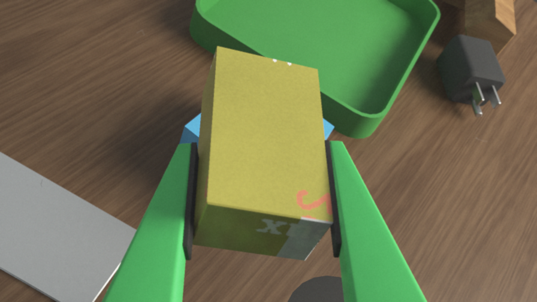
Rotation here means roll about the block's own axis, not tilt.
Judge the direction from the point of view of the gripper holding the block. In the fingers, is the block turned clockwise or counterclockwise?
clockwise

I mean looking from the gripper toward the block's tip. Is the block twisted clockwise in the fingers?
yes

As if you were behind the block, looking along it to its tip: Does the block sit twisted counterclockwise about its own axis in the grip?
no
